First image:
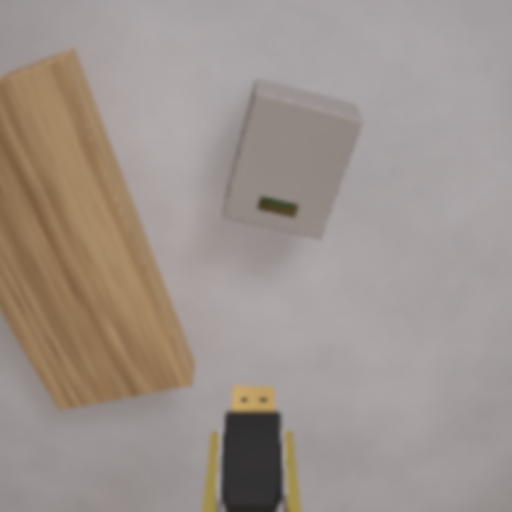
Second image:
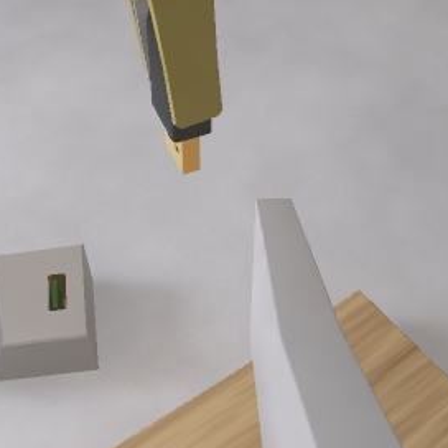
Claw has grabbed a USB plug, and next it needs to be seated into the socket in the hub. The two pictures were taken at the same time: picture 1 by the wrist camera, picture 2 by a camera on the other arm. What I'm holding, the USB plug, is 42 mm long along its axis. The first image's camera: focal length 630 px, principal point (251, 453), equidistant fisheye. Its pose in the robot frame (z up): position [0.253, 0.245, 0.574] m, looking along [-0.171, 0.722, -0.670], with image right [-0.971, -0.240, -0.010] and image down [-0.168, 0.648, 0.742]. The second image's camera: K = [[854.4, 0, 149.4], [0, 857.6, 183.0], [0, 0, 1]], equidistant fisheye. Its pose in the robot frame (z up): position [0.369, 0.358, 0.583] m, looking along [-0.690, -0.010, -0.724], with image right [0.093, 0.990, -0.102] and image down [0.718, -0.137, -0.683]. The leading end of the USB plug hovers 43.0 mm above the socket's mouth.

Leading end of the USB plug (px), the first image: (253, 390)
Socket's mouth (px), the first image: (277, 207)
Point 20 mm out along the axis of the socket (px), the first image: (279, 237)
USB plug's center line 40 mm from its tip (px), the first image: (250, 504)
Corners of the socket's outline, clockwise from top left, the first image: (260, 195), (299, 204), (295, 218), (256, 209)
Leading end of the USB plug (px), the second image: (182, 156)
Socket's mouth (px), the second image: (57, 291)
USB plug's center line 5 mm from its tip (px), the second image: (182, 141)
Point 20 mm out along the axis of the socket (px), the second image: (43, 246)
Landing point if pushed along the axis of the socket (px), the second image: (194, 266)
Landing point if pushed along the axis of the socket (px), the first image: (254, 306)
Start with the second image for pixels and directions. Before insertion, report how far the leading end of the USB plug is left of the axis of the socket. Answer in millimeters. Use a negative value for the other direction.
-38.4
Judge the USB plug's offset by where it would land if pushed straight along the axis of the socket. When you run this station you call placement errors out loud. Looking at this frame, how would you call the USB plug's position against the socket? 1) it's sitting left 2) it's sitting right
2
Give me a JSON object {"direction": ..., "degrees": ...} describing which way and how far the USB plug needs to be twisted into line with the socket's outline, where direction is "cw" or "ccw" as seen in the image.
{"direction": "cw", "degrees": 14}
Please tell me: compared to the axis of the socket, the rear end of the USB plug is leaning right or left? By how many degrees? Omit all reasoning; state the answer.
Right, 3 degrees
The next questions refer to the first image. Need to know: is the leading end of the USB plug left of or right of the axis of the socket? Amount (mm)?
Left, 7.9 mm
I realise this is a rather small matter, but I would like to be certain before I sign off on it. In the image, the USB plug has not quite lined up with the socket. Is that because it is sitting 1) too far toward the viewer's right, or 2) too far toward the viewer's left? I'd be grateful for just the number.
2
